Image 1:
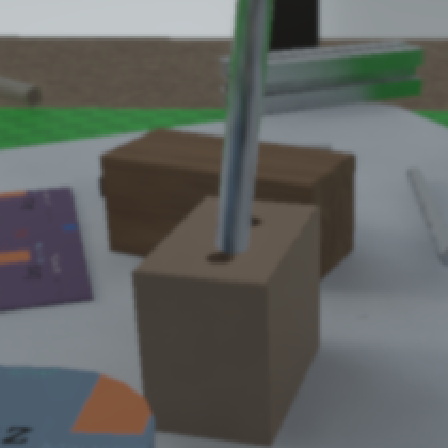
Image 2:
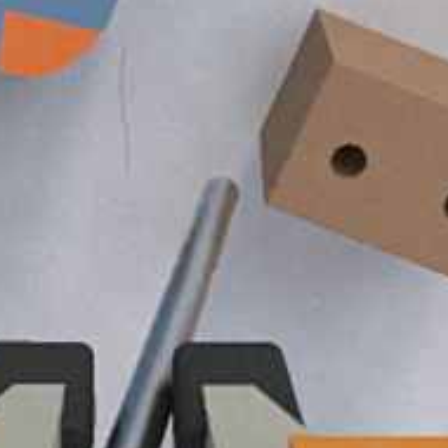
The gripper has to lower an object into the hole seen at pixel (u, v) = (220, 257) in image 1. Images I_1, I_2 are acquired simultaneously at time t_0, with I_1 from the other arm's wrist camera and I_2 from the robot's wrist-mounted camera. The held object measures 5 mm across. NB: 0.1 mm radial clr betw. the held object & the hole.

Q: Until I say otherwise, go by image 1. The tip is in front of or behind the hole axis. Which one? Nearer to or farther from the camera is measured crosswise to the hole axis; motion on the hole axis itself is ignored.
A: In front
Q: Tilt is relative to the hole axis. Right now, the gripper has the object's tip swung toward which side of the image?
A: Left
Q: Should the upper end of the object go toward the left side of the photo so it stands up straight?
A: Yes
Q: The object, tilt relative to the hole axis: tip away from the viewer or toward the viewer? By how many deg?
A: 8.3° away
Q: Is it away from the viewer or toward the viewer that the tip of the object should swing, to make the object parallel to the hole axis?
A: Toward
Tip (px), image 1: [231, 248]
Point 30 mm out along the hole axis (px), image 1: [212, 87]
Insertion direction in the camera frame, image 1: [0.00, 0.91, 0.42]
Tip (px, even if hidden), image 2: [221, 190]
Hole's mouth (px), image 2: [348, 161]
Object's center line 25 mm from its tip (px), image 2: [187, 291]
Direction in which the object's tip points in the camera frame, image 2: [0.25, -0.43, 0.87]
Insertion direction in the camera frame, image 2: [0.10, -0.33, 0.94]
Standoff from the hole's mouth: 9.4 mm
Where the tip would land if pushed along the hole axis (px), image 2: [222, 166]
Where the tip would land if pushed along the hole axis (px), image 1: [233, 302]
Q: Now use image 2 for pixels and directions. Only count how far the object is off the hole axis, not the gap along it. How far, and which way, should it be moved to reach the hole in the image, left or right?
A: 17.9 mm right
